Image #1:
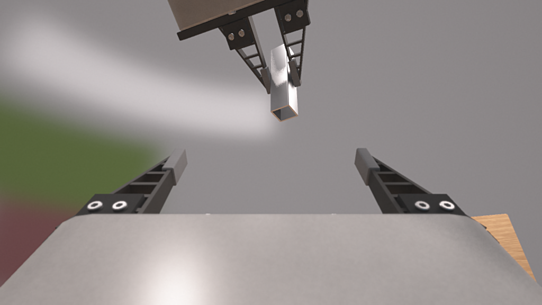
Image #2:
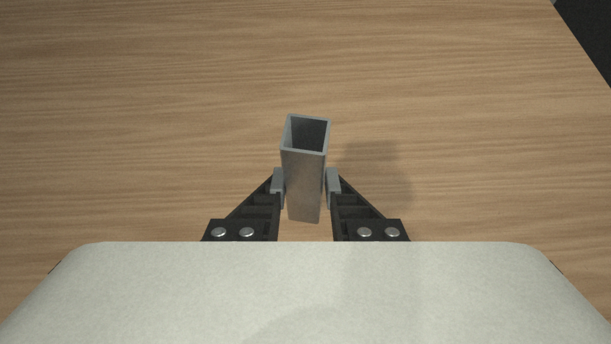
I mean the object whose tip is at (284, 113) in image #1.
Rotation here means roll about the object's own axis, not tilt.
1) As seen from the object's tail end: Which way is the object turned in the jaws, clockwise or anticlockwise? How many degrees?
Clockwise, 9.6 degrees
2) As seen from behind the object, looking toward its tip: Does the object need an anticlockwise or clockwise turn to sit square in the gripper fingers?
Anticlockwise
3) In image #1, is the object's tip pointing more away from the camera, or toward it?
Toward
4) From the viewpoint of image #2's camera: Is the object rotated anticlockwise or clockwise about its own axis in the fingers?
Clockwise
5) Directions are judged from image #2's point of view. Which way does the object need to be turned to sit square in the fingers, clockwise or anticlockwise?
Anticlockwise
